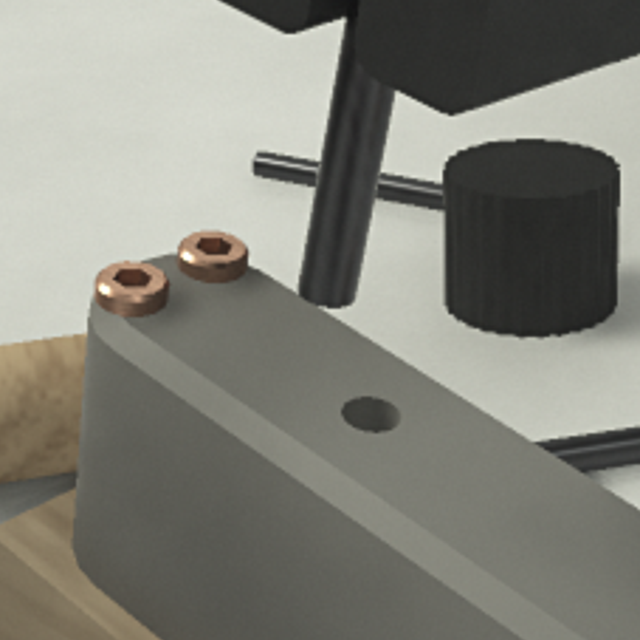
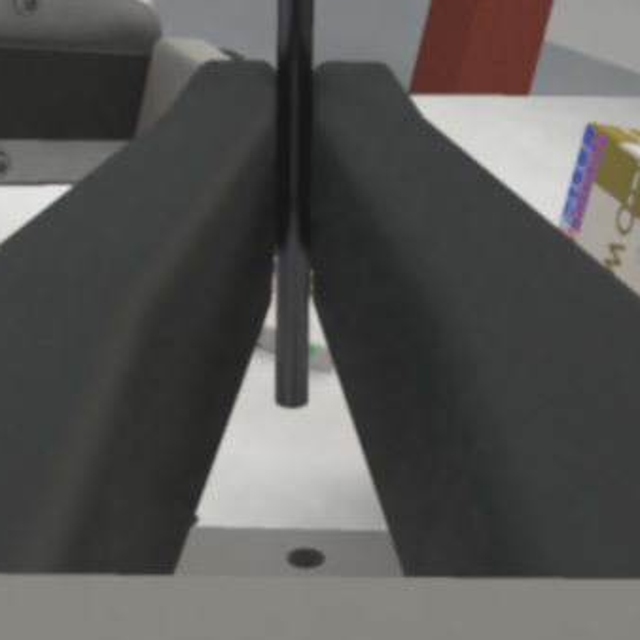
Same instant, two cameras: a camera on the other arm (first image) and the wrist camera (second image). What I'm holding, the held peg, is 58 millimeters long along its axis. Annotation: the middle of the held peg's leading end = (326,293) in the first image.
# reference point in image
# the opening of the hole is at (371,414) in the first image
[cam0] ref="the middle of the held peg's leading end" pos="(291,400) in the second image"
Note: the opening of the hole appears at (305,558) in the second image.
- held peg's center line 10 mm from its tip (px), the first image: (351,162)
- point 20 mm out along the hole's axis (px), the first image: (406,185)
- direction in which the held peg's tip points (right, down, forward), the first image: [-0.19, 0.89, 0.41]
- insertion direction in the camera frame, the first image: [-0.15, 0.88, 0.46]
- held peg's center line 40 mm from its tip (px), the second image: (294,80)
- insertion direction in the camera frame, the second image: [-0.01, 0.97, 0.24]
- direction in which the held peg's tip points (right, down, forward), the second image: [-0.01, 0.95, 0.30]
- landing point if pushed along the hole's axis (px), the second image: (290,517)
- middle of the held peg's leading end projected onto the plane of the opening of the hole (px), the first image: (301,475)
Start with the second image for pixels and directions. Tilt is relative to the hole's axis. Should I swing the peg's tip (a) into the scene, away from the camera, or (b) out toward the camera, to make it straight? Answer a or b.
b
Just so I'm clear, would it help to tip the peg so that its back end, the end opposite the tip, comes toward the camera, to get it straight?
No
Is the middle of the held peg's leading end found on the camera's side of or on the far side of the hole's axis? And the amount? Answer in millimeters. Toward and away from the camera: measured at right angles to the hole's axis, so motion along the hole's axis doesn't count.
far side, 9.6 mm
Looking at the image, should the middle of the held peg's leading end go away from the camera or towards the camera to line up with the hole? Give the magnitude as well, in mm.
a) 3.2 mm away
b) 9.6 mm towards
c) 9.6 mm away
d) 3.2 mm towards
b
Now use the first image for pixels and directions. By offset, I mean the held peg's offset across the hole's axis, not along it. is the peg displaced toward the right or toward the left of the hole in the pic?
toward the left
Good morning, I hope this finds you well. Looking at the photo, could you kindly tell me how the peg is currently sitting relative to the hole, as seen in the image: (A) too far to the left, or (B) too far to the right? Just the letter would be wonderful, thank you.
A
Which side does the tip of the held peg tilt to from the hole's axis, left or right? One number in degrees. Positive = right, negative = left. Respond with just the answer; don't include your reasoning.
-2
